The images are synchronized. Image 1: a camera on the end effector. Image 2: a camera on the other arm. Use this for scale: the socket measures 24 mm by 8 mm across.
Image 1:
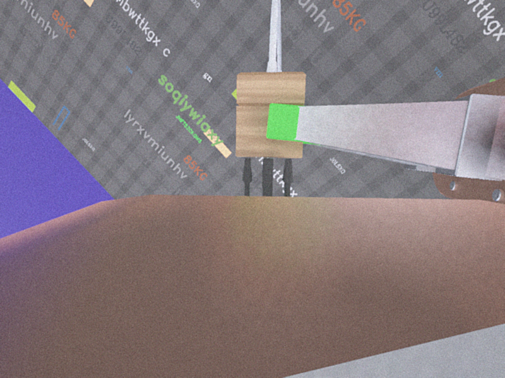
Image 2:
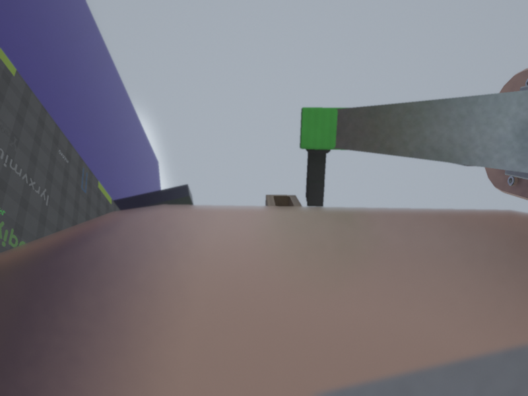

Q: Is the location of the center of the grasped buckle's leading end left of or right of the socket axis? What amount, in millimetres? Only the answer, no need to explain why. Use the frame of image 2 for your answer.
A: 13.8 mm right

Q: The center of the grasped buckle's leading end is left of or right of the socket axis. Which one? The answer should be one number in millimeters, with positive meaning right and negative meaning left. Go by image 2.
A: 13.8

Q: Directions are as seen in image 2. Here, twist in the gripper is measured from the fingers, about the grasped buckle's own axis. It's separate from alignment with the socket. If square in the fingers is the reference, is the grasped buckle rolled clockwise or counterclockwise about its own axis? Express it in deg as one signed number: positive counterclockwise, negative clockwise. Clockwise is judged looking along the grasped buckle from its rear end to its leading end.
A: 2.4

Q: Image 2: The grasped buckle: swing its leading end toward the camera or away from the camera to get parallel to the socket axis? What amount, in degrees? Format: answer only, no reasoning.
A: 0.0°

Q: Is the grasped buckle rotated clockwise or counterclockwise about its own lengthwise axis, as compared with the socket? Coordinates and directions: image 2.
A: Clockwise
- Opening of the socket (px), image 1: [269, 157]
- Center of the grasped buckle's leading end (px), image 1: [268, 158]
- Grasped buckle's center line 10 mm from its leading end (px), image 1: [267, 180]
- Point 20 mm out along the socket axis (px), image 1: [268, 196]
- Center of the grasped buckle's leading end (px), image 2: [313, 201]
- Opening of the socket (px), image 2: [283, 201]
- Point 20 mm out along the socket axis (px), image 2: [284, 156]
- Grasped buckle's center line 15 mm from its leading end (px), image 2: [315, 168]
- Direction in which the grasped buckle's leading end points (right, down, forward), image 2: [-0.02, 0.98, 0.21]
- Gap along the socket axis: 0.1 mm
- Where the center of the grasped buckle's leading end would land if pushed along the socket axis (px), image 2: [313, 201]
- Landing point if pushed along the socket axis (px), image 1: [268, 157]
